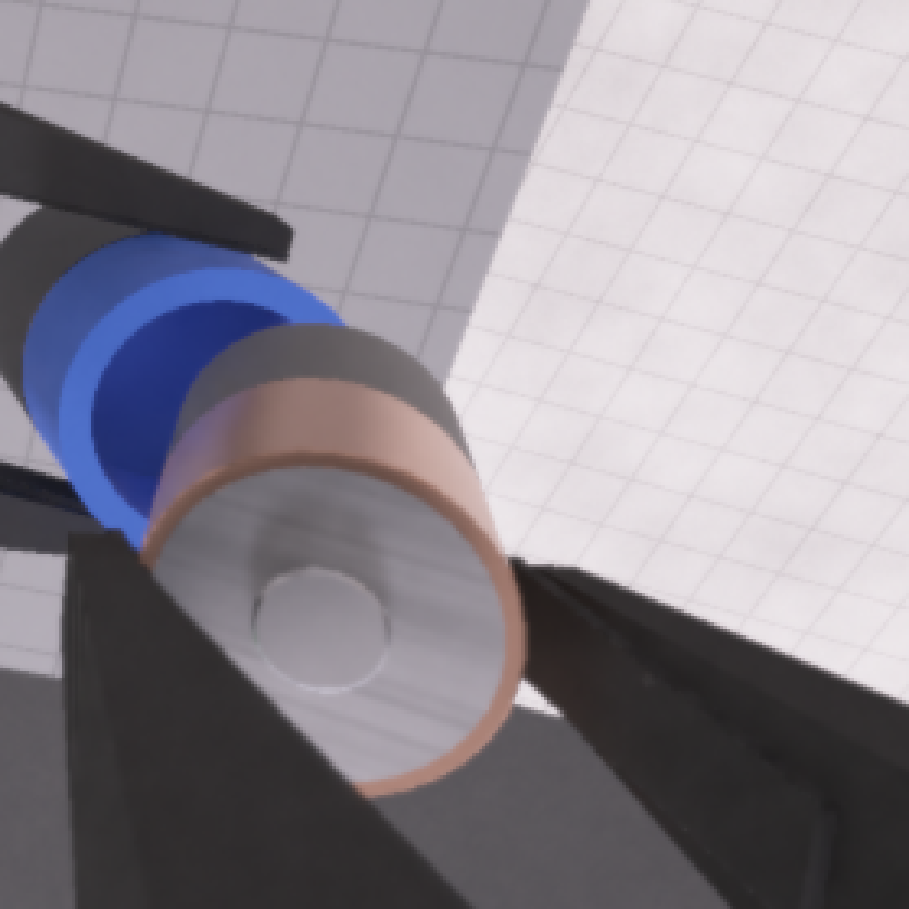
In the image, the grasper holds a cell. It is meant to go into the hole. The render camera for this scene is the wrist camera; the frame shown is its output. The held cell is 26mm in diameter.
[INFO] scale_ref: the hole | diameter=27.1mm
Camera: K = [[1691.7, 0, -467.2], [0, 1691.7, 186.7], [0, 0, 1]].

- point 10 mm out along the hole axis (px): (245, 447)
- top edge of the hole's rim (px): (224, 300)
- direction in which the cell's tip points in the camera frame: [0.41, -0.11, 0.90]
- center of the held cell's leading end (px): (316, 450)
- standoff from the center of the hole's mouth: 0.019 m
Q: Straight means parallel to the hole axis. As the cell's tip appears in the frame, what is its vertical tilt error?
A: Tip tilted down
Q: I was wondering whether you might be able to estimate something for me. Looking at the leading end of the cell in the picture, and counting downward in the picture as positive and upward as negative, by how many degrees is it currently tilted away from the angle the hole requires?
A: +2°
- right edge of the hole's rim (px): (344, 423)
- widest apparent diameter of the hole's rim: 255 px
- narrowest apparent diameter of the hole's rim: 234 px
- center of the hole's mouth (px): (217, 419)
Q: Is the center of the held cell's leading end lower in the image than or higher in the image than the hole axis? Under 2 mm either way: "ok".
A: higher
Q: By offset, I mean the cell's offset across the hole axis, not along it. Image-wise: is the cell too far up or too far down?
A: Too far up
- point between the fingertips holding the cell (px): (304, 588)
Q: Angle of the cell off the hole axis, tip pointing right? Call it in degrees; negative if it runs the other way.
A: +19
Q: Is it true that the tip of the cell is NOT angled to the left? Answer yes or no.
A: yes
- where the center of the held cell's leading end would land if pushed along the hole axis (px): (254, 397)
